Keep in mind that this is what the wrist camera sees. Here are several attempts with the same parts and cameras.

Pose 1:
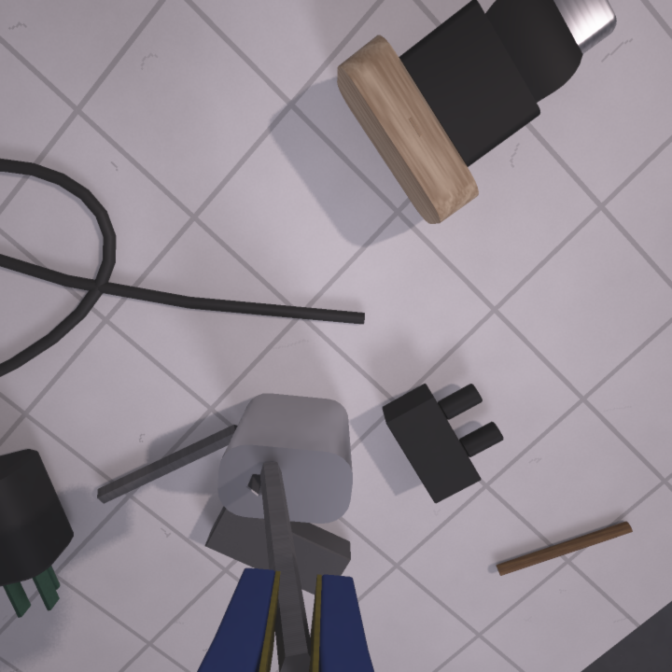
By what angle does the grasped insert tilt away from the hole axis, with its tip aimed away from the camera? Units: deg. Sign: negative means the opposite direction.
-1.2
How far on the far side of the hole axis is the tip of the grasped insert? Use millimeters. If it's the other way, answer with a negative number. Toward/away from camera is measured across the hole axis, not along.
-6.5
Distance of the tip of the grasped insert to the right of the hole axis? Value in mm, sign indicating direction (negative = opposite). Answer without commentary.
2.4
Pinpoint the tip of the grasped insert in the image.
[270, 470]
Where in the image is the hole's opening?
[259, 484]

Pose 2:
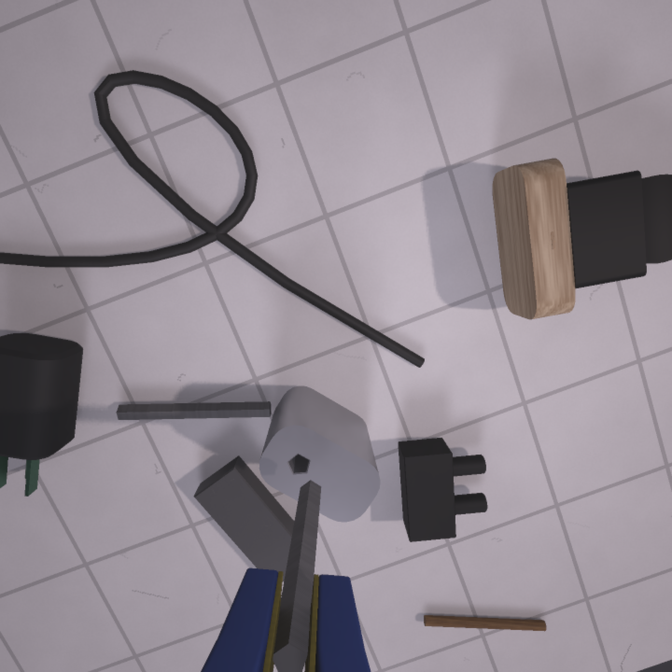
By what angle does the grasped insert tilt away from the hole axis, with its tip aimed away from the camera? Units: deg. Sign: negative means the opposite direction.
1.2
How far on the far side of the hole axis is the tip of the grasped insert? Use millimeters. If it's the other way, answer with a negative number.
0.9
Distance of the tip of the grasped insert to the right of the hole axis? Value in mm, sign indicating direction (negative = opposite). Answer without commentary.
4.7
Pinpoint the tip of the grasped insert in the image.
[311, 490]
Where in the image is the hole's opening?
[299, 464]

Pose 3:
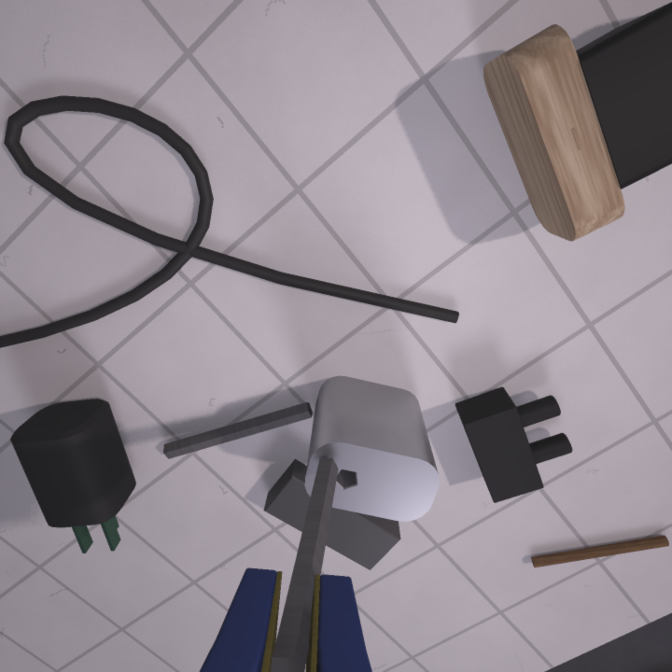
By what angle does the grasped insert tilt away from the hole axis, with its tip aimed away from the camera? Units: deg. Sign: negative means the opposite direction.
2.6
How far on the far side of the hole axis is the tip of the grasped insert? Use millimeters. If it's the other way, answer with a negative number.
-6.4
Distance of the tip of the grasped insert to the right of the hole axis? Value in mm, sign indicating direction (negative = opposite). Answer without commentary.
-6.3
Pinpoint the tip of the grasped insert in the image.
[327, 466]
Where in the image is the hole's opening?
[346, 479]

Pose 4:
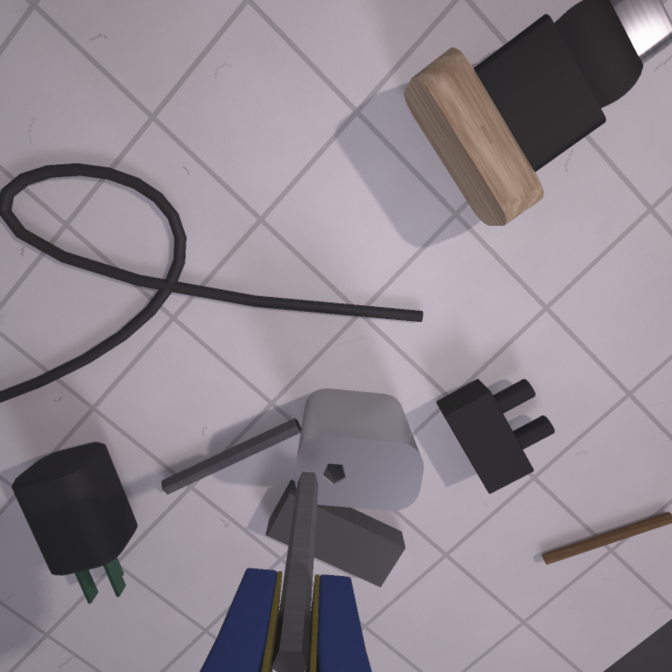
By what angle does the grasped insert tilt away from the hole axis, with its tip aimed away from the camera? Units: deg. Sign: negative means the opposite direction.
0.0
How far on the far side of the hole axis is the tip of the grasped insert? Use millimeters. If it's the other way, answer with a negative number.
-1.6
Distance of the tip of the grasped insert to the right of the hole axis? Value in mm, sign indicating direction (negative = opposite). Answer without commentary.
-8.5
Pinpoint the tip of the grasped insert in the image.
[308, 480]
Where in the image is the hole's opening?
[334, 473]

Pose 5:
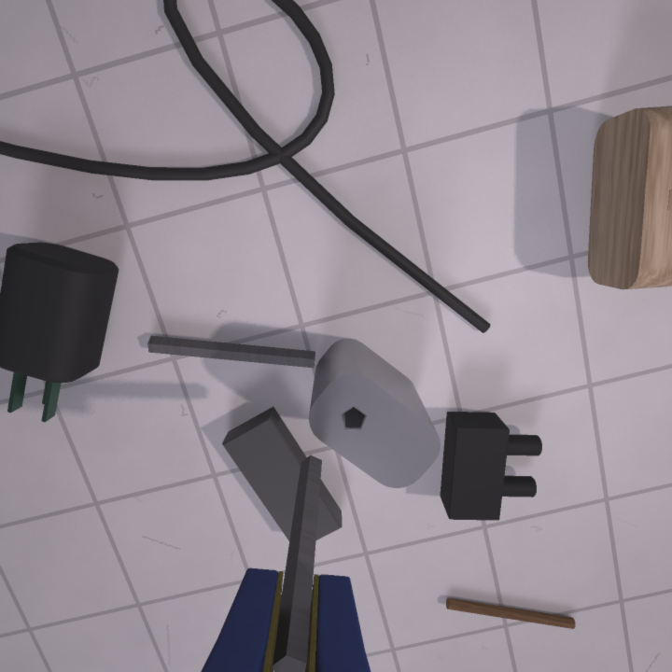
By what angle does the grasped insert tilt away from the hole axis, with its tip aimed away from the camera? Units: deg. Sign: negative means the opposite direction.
-5.8
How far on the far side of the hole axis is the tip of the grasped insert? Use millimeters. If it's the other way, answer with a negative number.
14.5
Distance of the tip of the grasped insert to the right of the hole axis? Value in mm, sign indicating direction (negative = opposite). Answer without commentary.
-12.9
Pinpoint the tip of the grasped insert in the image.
[312, 464]
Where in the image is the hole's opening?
[353, 419]

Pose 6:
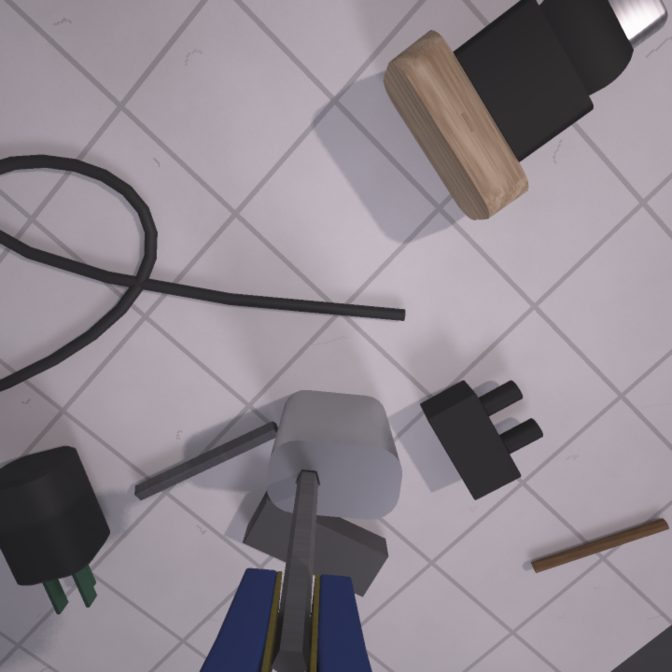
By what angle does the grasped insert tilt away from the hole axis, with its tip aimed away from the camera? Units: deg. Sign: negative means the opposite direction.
0.0
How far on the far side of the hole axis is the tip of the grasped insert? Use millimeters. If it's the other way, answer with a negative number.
0.0
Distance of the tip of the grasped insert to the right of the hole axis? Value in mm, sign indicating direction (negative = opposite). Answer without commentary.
0.0
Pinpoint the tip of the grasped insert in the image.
[308, 480]
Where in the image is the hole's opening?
[308, 480]

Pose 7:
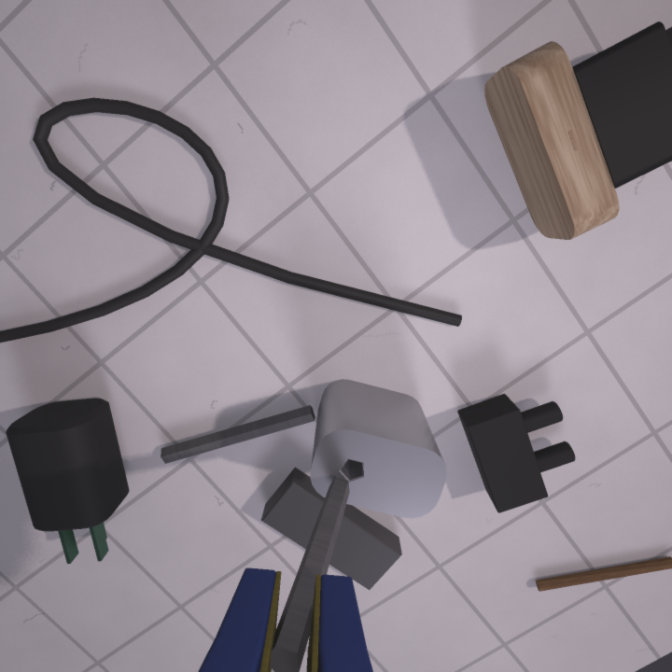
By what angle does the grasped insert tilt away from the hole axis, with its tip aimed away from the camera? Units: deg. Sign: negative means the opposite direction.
3.1
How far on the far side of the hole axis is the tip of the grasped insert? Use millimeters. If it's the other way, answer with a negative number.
4.6
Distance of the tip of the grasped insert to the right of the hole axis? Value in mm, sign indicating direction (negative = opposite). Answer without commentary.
-4.1
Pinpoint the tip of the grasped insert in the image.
[340, 486]
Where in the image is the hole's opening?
[352, 470]

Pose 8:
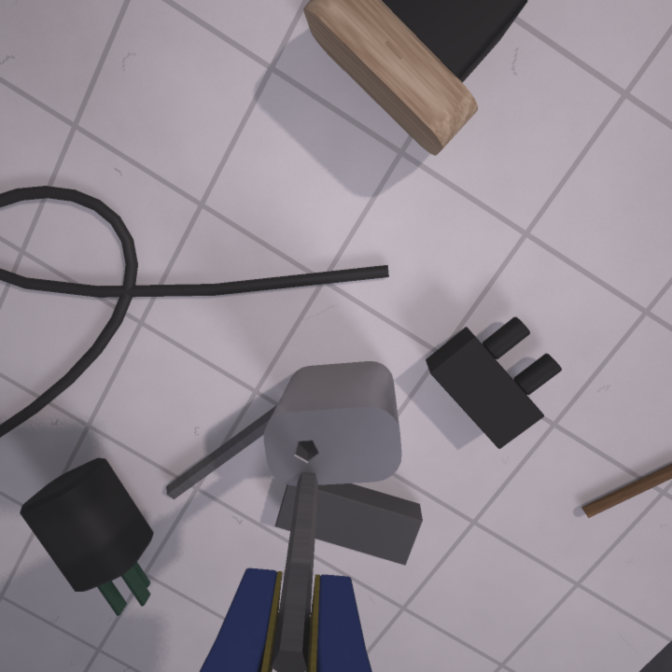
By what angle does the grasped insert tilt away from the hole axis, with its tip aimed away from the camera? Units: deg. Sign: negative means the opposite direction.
2.3
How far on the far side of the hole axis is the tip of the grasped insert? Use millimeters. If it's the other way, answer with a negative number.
9.7
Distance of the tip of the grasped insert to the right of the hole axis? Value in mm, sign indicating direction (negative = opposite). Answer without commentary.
3.0
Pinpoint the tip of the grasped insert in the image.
[308, 480]
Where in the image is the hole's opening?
[306, 450]
